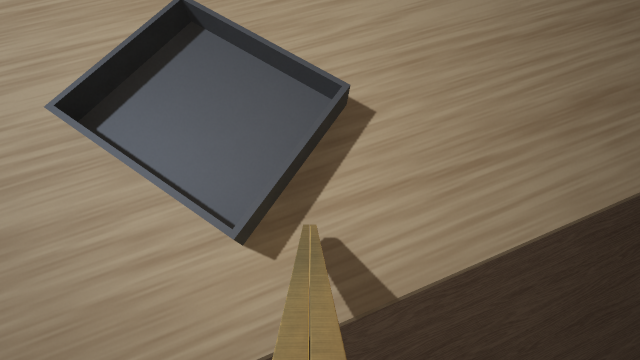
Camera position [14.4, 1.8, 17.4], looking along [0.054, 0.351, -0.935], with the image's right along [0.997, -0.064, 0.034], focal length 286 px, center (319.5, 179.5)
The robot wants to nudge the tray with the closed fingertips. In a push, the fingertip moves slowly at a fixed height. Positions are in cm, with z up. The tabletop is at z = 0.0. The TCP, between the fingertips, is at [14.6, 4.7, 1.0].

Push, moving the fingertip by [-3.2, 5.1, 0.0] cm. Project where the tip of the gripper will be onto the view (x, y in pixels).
[254, 155]

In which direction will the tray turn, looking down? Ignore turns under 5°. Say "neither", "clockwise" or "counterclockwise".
neither
